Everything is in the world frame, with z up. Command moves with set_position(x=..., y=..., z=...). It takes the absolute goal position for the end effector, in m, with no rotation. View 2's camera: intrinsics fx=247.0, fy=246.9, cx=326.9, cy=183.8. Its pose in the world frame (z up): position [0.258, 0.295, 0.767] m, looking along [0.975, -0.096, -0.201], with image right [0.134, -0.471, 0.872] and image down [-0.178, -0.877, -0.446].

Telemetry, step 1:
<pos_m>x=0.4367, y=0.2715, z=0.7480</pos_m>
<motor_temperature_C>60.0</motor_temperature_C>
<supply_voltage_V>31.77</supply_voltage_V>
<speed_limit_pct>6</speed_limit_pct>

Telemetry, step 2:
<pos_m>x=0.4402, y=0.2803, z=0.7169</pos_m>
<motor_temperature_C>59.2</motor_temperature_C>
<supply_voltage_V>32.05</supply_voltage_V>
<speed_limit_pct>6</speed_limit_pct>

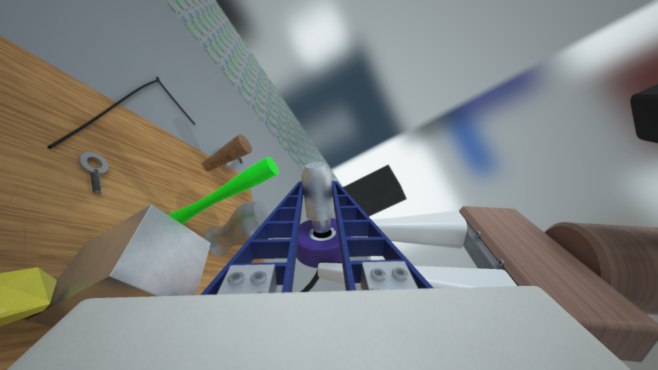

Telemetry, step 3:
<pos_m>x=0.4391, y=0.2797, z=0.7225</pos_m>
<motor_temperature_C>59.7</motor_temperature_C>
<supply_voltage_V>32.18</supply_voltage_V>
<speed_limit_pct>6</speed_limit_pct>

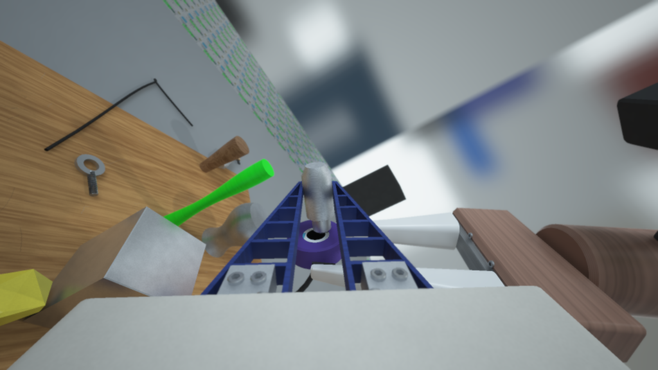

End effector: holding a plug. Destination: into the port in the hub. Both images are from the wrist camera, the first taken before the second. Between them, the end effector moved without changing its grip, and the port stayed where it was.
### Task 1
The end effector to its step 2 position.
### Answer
set_position(x=0.4402, y=0.2803, z=0.7169)
